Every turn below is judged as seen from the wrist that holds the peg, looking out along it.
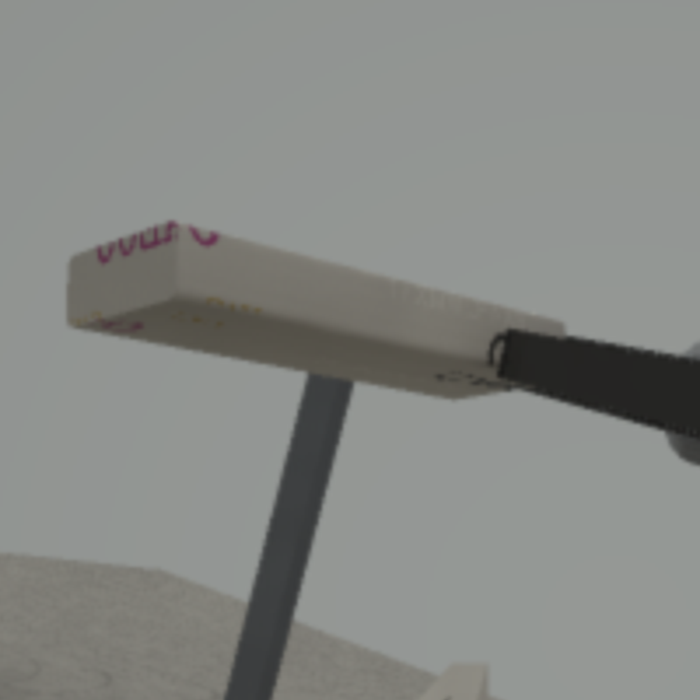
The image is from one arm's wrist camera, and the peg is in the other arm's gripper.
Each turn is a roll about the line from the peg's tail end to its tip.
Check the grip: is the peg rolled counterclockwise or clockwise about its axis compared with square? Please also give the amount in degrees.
15.7° clockwise
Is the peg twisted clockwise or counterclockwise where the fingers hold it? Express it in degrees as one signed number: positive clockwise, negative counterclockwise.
15.7
